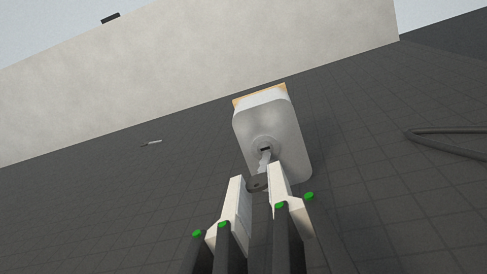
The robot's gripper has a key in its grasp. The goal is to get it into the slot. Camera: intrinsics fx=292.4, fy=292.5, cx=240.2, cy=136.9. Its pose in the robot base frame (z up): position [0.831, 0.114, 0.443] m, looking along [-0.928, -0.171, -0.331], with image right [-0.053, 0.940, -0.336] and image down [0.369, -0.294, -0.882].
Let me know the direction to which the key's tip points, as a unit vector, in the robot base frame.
[-0.99, 0.16, 0.01]
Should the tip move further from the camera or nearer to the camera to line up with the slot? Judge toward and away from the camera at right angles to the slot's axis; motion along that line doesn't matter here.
nearer
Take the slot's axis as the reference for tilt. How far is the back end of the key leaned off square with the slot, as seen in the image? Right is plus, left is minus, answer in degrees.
-9°
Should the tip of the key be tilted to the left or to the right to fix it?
The tip should be tilted to the left.
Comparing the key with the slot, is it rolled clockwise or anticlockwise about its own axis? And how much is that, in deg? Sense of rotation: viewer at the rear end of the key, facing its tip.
Hard to tell from this view: somewhere between 7° clockwise and 21° anticlockwise. A closer look or another angle would help.
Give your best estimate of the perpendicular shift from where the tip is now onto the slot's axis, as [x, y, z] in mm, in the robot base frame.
[0.0, -0.1, 3.2]
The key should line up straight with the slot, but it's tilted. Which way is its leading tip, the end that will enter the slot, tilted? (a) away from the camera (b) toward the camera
b
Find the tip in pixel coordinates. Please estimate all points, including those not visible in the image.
(266, 152)
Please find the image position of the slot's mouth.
(265, 148)
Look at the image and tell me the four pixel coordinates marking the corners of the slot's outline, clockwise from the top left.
(260, 148), (269, 145), (270, 148), (261, 151)
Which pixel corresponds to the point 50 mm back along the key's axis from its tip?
(257, 188)
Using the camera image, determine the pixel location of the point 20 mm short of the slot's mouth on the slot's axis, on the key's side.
(265, 159)
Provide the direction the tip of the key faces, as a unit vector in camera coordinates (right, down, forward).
[0.20, -0.42, 0.88]
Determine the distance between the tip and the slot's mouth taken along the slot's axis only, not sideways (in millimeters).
0.3 mm
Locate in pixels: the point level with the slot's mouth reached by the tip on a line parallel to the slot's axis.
(266, 152)
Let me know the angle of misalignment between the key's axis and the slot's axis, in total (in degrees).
9°
